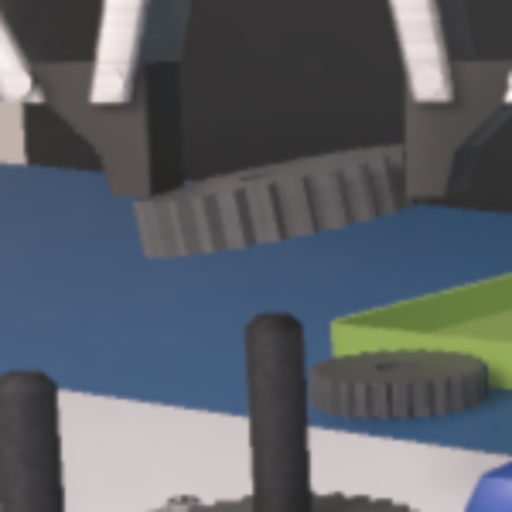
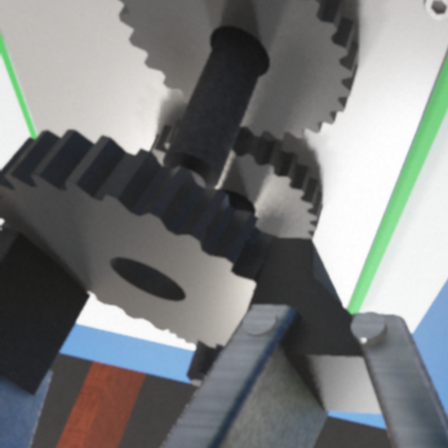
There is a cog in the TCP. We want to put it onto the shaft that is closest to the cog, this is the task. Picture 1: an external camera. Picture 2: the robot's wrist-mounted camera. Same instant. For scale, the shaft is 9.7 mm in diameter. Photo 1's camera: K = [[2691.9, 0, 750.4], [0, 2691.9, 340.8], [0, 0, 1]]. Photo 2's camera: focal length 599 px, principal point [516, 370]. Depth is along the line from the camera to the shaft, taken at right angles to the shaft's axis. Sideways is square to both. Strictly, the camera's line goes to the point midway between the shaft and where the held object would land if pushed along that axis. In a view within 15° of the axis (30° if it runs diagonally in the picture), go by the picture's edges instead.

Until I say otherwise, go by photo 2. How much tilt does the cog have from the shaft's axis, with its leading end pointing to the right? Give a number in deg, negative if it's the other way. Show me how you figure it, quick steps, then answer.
Leading end at [174, 239]
10 mm back along its center line: [145, 285]
If it were straight, that would be at [155, 287]
The difference has a component of 9.9 px to the left
At about 7.08 px/mm, that's 9.9 / 7.08 = 1.4 mm
Its tail end leans asin(1.4 / 10) = 8° that way, so its leading end points to the right
So: 8

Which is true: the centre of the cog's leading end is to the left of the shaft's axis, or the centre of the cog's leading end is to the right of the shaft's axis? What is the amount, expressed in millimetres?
1.5 mm right

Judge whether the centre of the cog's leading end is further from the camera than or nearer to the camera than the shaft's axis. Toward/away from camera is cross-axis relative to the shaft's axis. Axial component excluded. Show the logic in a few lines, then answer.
Photo 2: leading end at [174, 239], shaft at [188, 179]
Photo 1: leading end at [287, 226], shaft at [273, 315]
Let g be the gap along the axis, d the offset away from photo 2's camera, and s the offset to the right in photo 2
s ≈ 1.5 mm
In photo 2 it looks 10.3 mm out along the axis: 0.81 g + 0.58 d = 10.3
In photo 1 it looks 3.0 mm across the axis (right is positive): -0.84 d + 0.55 s = 3.0
Solving: g = 14.6 mm, d = -2.6 mm
So: nearer
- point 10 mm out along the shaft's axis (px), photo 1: [270, 254]
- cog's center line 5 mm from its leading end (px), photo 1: [281, 196]
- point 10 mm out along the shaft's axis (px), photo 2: [170, 221]
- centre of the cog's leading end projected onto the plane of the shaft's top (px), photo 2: [200, 175]
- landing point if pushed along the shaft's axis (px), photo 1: [292, 314]

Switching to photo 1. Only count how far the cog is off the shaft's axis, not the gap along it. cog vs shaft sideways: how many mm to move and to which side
3.0 mm, left

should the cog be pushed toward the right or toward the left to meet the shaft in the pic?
toward the left
